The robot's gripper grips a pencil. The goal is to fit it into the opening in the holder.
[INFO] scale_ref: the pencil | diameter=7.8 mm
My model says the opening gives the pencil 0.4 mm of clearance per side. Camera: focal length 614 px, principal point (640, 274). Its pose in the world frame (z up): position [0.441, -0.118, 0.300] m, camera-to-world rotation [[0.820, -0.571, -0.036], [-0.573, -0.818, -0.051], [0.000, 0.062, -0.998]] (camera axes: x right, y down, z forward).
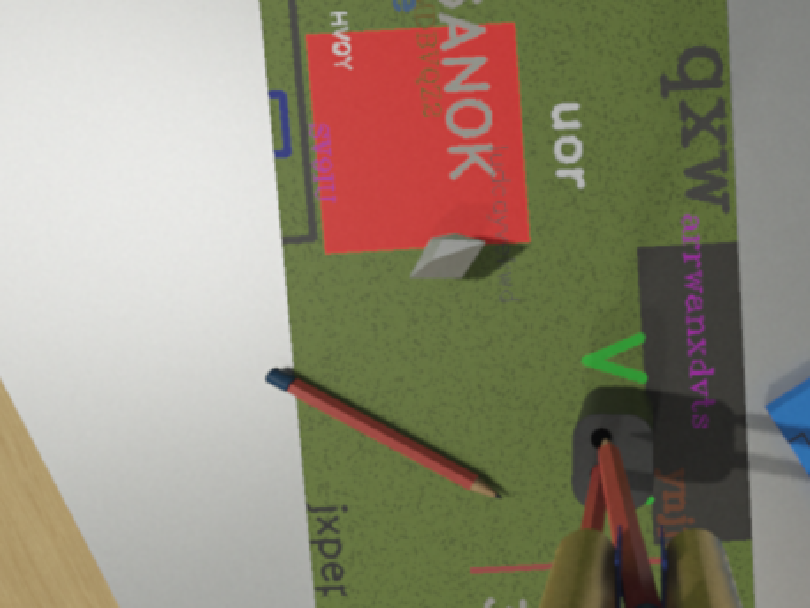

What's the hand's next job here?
Tilt the pencil's tail end 7 degrees to the left, pivoting on its leading end. Move the pencil 1.4 mm to the left and 3.7 mm away from the viewer. Then slide it straight in.
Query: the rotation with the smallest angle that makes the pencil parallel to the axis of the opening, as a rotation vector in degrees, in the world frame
[-4, -6, 0]
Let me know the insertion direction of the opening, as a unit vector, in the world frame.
[0.00, 0.00, -1.00]
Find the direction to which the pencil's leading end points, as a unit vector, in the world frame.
[-0.11, 0.08, -0.99]
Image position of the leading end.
(605, 439)
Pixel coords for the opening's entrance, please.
(601, 439)
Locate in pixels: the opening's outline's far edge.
(599, 449)
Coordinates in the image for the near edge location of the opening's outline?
(603, 428)
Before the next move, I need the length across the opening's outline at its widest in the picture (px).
23 px
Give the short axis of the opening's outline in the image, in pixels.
22 px
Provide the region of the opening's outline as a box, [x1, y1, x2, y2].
[590, 428, 612, 450]
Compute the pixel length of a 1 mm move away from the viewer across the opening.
2.6
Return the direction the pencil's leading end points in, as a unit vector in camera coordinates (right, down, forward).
[-0.13, -0.06, 0.99]
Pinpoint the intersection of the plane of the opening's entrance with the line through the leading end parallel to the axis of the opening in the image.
(607, 430)
